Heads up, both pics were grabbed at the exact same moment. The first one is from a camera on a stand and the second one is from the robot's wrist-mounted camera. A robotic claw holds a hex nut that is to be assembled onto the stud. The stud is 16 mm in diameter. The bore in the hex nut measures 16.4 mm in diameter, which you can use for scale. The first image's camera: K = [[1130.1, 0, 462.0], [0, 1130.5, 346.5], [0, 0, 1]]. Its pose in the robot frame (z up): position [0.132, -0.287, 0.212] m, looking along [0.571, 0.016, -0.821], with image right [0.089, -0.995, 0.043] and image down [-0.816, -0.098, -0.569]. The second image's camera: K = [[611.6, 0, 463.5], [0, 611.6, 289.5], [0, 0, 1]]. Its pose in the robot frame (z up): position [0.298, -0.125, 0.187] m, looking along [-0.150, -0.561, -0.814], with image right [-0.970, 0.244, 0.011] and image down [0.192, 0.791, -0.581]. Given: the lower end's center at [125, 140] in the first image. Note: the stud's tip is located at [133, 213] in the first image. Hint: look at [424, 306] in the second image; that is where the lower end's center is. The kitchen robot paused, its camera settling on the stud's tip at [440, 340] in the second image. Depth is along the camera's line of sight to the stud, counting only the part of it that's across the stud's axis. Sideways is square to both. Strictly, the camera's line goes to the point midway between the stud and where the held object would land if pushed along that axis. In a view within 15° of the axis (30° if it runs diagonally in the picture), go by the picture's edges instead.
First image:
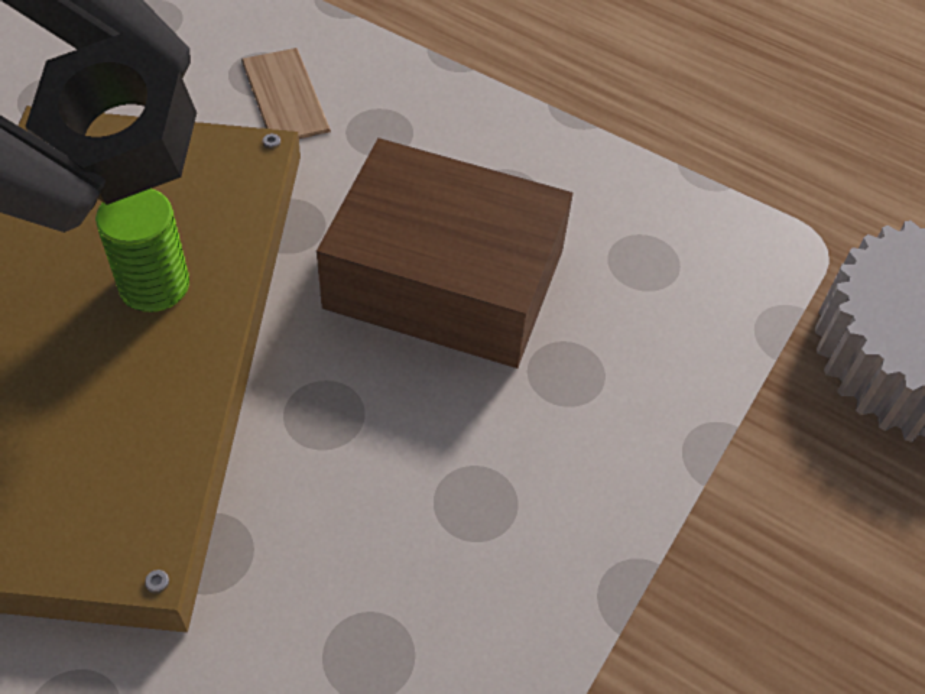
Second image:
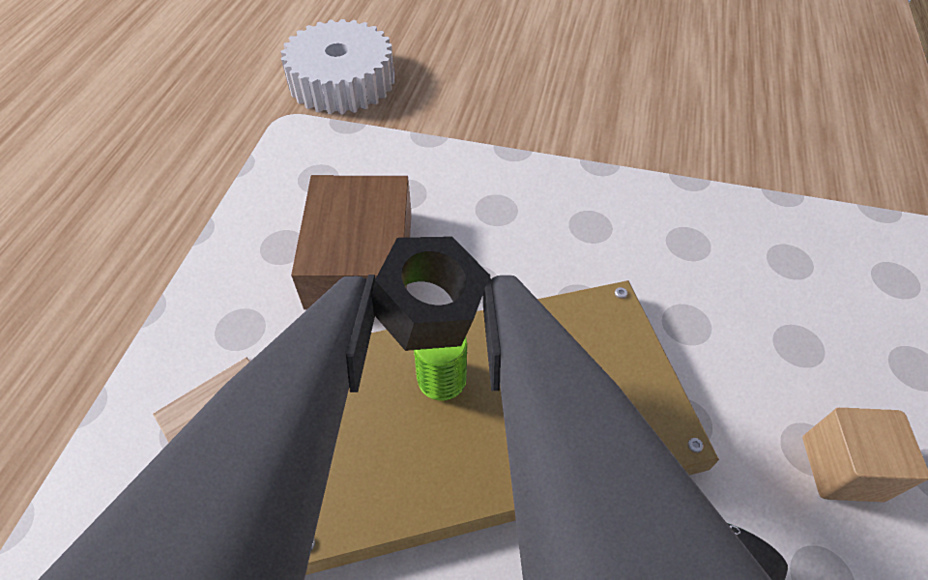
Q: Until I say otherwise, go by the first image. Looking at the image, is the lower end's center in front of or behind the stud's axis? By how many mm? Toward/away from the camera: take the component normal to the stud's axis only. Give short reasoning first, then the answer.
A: The first image: lower end at [125, 140], stud at [133, 213]
The second image: lower end at [424, 306], stud at [440, 340]
Let g be the gap along the axis, d the offset away from the first image's camera, and s the offset to the right in the first image
s ≈ 2.5 mm
In the first image it looks 14.0 mm out along the axis: 0.68 g + 0.73 d - 0.01 s = 14.0
In the second image it looks 9.1 mm out along the axis: 0.51 g - 0.51 d + 0.69 s = 9.1
Solving: g = 17.4 mm, d = 3.0 mm
Answer: 3.0 mm behind
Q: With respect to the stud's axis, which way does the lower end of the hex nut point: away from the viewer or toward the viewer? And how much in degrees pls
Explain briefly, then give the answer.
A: Lower end at [125, 140]
10 mm back along its center line: [109, 110]
If it were straight, that would be at [114, 101]
The difference has a component of 6.2 px toward the viewer
At about 3.71 px/mm, that's 6.2 / 3.71 = 1.7 mm
Its tail end leans asin(1.7 / 10) = 10° that way, so its lower end points away from the viewer
Answer: 10° away
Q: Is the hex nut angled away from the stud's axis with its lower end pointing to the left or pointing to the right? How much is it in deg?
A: 8° right
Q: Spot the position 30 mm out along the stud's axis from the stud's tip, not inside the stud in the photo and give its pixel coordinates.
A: [101, 104]
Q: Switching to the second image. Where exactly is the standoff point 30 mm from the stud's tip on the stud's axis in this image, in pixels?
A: [437, 278]
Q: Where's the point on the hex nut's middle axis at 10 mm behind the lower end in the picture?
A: [431, 285]
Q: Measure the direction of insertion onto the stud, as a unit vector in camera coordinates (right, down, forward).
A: [-0.01, 0.58, 0.81]
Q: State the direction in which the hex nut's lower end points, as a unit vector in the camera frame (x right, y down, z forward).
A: [-0.23, 0.56, 0.79]
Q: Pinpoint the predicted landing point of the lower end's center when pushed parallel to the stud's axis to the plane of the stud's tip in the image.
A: [427, 340]
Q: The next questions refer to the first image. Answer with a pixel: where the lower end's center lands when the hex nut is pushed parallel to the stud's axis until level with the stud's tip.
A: [142, 200]
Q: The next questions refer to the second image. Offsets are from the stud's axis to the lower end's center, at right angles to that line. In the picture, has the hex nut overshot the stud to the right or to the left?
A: It has overshot to the left.
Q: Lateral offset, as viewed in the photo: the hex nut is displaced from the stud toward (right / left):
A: Left
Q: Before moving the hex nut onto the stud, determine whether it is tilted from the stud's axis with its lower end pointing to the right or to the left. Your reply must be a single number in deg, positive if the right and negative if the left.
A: -13
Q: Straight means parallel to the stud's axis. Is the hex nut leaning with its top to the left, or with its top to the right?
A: Top to the right
